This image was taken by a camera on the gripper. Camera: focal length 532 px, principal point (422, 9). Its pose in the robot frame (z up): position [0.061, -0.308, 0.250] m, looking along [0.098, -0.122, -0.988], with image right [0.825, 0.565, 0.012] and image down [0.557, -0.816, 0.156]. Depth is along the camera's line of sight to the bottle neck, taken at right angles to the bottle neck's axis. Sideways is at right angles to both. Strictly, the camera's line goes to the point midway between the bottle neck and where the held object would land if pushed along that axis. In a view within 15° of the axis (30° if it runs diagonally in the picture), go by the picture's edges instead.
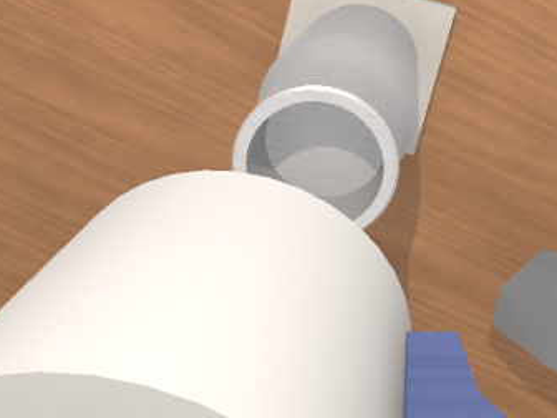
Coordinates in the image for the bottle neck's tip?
(314, 167)
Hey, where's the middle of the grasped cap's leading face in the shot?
(237, 323)
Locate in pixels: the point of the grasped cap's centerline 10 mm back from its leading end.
(206, 389)
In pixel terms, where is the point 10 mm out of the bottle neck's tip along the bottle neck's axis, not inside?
(307, 185)
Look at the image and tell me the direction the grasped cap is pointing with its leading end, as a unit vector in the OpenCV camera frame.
[0.06, -0.26, 0.96]
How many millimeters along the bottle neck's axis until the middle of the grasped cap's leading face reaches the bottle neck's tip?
64.5 mm
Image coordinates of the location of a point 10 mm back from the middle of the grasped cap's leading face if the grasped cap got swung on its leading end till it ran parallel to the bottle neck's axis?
(211, 382)
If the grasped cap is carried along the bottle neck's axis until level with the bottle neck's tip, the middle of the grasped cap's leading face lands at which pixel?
(318, 142)
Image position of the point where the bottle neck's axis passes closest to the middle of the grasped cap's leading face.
(232, 366)
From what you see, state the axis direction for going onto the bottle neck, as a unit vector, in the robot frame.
[0.00, 0.00, -1.00]
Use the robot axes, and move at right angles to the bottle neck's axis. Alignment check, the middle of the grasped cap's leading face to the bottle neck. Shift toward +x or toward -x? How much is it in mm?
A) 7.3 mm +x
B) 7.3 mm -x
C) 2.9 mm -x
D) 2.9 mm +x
D
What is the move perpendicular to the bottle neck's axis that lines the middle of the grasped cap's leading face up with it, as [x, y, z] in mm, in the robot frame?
[2.9, -6.4, 0.0]
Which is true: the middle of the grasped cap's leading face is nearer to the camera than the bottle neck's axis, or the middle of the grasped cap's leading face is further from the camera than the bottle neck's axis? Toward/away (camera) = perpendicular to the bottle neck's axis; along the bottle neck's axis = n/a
nearer
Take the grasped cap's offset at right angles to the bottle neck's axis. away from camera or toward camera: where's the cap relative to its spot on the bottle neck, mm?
toward camera, 6.8 mm
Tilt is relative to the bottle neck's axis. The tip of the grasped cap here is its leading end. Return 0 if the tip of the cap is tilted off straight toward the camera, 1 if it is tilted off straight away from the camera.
0
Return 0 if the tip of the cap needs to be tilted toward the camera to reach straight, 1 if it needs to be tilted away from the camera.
1
